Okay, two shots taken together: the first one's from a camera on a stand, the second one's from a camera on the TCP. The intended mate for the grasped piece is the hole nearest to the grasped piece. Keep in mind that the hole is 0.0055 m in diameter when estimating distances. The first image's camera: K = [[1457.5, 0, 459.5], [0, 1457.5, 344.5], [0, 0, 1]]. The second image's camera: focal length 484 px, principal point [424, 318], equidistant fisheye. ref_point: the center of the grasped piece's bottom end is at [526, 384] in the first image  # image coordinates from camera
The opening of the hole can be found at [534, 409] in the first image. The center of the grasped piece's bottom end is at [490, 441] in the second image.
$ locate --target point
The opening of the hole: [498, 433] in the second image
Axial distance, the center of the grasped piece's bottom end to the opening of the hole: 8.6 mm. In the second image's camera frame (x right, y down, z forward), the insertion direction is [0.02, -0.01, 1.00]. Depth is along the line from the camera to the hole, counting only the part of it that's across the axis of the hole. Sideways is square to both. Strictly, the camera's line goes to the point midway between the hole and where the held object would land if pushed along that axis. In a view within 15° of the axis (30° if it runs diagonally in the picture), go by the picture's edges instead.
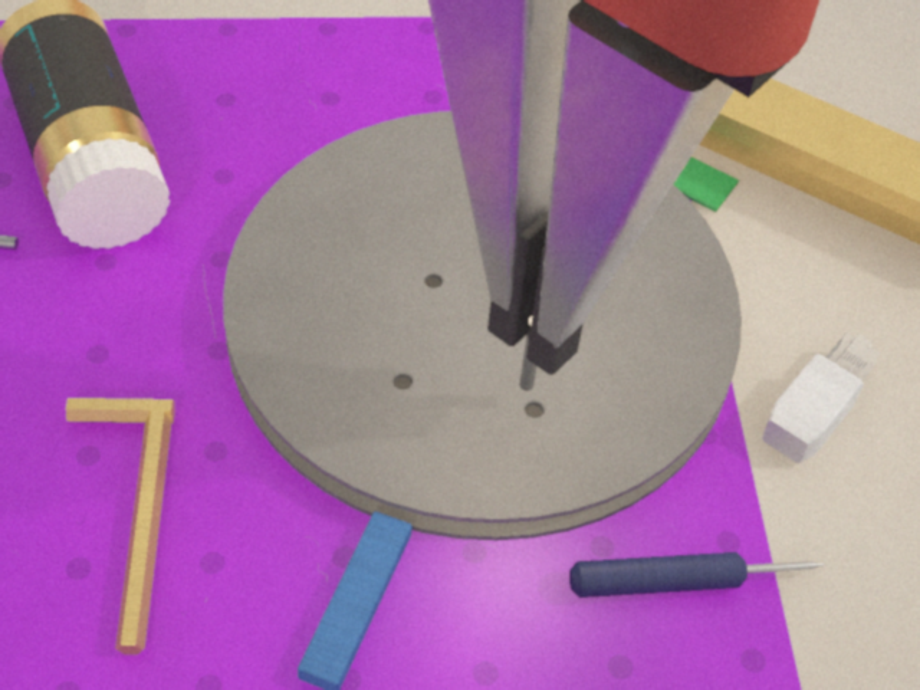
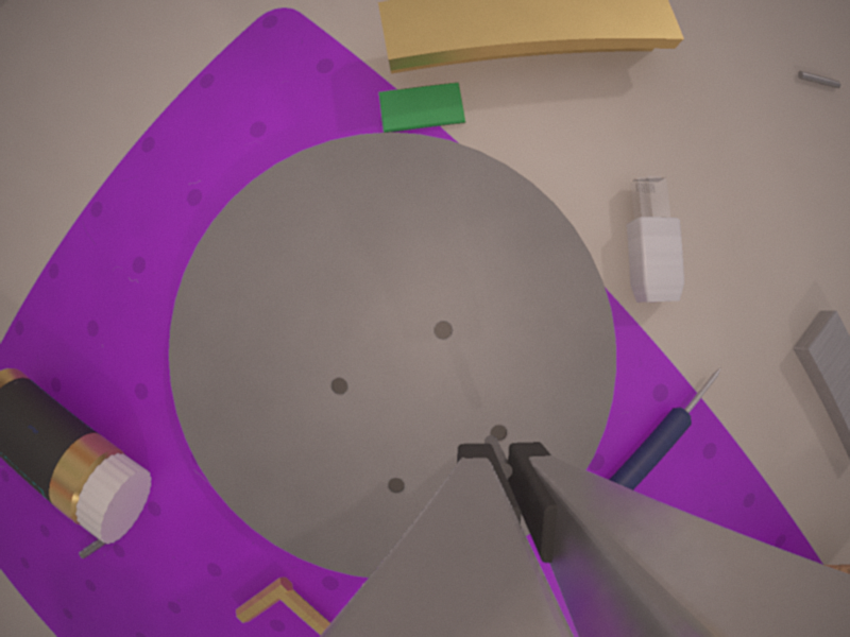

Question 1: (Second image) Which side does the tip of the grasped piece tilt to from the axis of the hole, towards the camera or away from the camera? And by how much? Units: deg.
0 deg

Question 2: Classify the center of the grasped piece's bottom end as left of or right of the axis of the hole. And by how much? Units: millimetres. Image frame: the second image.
Left, 3.3 mm

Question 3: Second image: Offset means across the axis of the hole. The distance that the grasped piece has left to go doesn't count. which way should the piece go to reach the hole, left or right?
right
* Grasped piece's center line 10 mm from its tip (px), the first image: [529, 363]
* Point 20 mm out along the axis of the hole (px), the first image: [541, 367]
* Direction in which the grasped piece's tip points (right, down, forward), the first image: [-0.05, 0.60, 0.80]
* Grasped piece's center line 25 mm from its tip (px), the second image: [502, 466]
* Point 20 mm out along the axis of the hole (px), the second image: [508, 450]
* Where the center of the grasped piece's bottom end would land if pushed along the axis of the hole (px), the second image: [487, 434]
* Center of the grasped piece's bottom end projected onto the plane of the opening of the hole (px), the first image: [523, 402]

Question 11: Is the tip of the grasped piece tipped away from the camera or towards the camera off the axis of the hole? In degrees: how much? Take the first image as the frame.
0 deg
